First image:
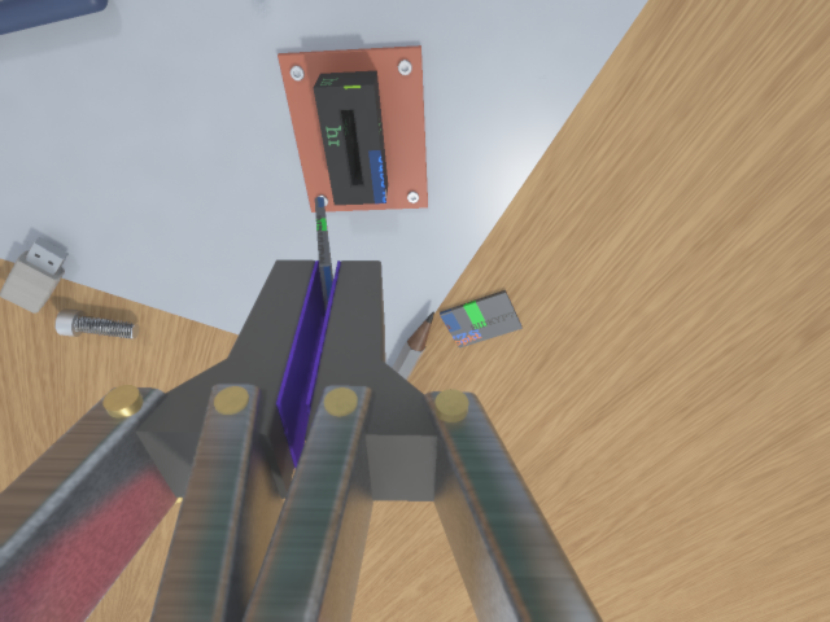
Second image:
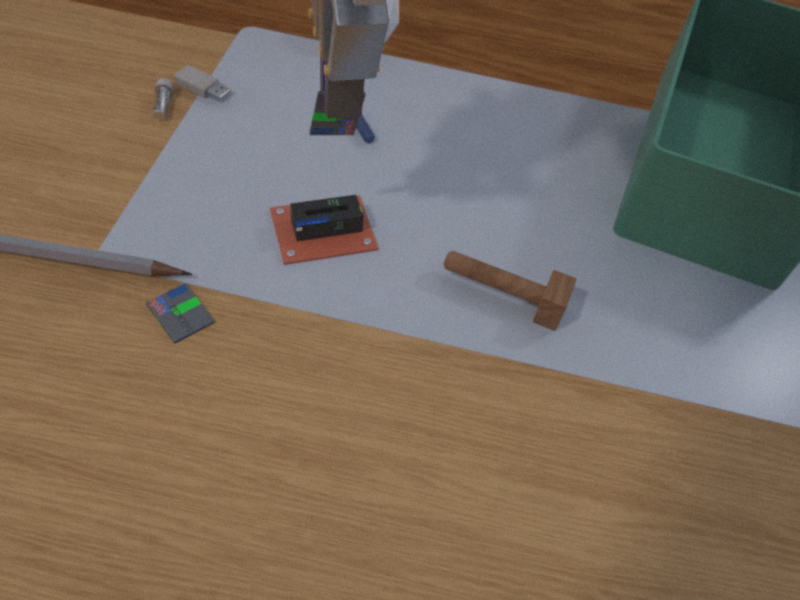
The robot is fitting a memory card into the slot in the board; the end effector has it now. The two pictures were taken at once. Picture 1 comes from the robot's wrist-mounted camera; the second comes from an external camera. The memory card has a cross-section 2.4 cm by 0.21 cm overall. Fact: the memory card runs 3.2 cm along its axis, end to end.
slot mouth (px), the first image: (352, 150)
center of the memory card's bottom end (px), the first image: (324, 243)
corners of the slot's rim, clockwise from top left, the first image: (340, 110), (353, 110), (363, 185), (351, 186)
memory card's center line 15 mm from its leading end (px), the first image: (327, 274)
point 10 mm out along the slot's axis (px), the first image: (348, 163)
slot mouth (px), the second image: (327, 209)
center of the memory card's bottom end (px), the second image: (331, 133)
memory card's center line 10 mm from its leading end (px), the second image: (334, 121)
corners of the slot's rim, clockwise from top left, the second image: (304, 210), (347, 204), (348, 209), (306, 215)
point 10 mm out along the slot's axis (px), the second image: (327, 197)
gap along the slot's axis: 56.8 mm
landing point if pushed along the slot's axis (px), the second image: (329, 209)
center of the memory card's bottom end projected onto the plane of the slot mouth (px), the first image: (350, 144)

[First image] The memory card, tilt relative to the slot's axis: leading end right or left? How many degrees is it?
9° left

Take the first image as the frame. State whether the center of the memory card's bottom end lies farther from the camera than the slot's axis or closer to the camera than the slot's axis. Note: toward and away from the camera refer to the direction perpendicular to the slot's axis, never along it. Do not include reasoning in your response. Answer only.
closer

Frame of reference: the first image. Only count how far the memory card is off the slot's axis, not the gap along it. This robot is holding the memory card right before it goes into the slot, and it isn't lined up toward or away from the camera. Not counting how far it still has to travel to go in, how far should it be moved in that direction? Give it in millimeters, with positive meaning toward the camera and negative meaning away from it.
-1.5 mm

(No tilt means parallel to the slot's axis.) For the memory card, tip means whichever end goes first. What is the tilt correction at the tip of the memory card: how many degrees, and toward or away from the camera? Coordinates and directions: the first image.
10° toward the camera

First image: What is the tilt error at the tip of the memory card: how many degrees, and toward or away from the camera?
10° away from the camera

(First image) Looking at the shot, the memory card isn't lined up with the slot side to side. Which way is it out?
Left

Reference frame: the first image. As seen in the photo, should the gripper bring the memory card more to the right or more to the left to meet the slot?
It should bring it more to the right.

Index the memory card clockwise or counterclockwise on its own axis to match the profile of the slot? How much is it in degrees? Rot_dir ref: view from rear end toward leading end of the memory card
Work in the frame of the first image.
3° counterclockwise

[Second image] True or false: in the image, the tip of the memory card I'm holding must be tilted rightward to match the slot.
True

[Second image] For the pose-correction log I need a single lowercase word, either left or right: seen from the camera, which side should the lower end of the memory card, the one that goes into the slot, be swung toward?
right

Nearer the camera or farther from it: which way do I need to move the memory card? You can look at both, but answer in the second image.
Nearer the camera.

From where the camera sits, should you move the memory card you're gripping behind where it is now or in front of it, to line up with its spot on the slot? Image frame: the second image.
In front
